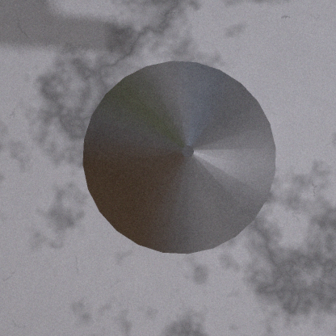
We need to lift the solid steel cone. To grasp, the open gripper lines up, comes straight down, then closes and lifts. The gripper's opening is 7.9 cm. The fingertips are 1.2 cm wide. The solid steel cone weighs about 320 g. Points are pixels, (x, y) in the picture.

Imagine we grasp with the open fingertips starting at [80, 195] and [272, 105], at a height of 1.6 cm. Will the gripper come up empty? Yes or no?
Yes
